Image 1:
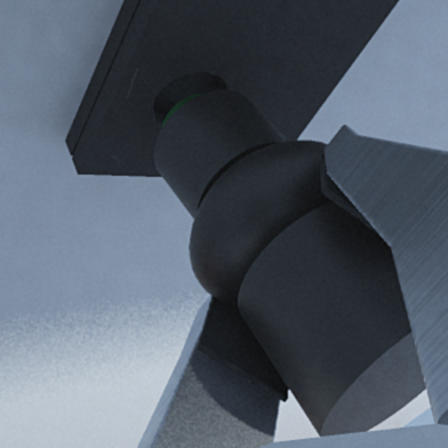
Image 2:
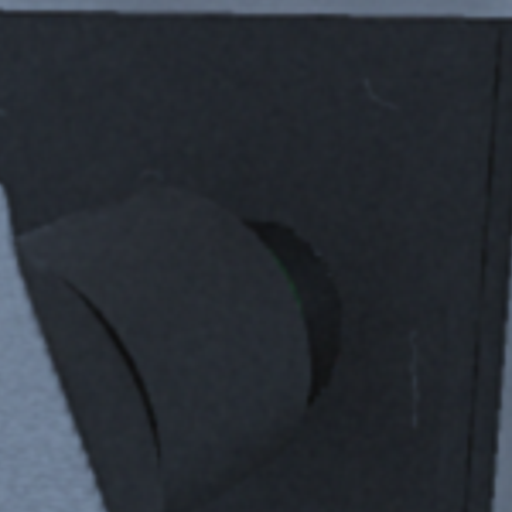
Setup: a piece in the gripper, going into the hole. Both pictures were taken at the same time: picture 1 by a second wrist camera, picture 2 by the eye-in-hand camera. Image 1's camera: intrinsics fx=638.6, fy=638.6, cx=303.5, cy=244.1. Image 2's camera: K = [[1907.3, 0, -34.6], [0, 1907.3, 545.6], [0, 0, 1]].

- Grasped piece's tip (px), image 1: (194, 124)
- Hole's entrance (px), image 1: (191, 102)
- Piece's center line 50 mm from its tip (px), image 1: (305, 257)
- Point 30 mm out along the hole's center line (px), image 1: (236, 191)
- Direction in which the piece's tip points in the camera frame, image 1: [-0.57, -0.67, 0.48]
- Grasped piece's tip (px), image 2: (223, 315)
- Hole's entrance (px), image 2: (250, 321)
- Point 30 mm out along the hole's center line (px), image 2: (63, 370)
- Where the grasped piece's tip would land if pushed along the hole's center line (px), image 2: (259, 306)
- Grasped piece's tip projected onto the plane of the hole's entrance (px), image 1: (185, 106)

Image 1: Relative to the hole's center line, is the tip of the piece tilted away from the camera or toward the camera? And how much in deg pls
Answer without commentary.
Away, 5 deg

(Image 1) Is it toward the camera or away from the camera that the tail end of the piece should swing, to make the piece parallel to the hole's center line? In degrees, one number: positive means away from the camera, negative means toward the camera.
5

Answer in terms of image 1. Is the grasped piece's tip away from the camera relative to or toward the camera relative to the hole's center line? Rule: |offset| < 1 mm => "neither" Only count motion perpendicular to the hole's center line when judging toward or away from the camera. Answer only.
neither

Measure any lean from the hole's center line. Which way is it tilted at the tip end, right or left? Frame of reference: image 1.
left

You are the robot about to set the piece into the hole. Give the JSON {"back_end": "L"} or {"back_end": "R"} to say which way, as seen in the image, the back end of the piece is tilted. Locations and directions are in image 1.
{"back_end": "R"}

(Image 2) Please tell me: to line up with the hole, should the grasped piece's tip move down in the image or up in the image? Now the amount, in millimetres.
Down, 1.2 mm
